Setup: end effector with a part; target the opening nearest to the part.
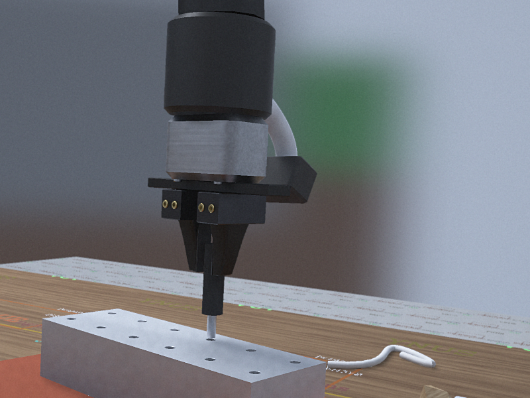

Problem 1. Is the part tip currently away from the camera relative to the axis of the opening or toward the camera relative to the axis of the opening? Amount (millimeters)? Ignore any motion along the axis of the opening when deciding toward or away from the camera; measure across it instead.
Unclear from this view: somewhere between 9.0 mm toward and 2.0 mm away. A closer look or another angle would help.
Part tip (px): [211, 337]
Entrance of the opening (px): [210, 339]
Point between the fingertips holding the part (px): [210, 273]
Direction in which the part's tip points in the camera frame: [-0.05, 1.00, 0.03]
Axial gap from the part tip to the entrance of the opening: 1.2 mm
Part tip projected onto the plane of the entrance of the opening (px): [210, 339]
